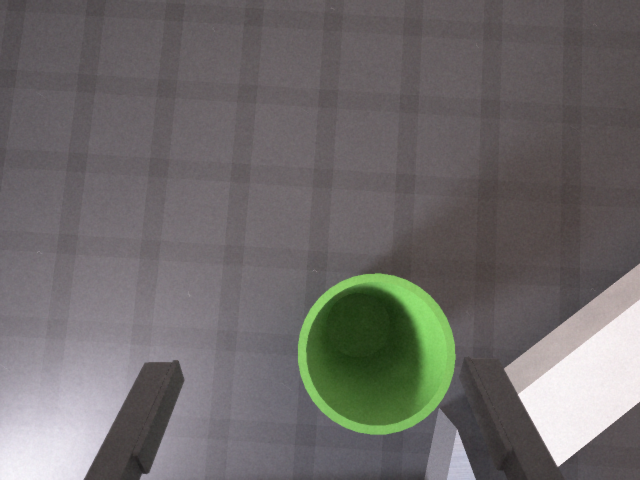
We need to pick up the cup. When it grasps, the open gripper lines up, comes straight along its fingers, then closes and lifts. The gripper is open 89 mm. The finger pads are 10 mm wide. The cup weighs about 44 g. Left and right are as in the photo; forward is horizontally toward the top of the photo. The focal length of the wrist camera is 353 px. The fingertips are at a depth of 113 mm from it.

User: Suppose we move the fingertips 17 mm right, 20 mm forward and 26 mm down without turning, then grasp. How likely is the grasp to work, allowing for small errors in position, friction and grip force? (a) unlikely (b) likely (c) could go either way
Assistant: a

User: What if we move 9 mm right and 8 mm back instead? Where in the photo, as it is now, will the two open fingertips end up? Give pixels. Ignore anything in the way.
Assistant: (208, 395) and (489, 392)

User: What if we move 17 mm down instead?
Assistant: (200, 355) and (442, 353)

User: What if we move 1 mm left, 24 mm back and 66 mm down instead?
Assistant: (231, 380) and (408, 378)

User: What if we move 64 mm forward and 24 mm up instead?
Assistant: (153, 147) and (490, 144)

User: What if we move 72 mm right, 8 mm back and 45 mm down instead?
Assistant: (383, 359) and (583, 357)

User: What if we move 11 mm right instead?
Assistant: (216, 369) and (495, 366)

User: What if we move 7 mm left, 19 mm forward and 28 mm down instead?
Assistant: (193, 301) and (415, 299)
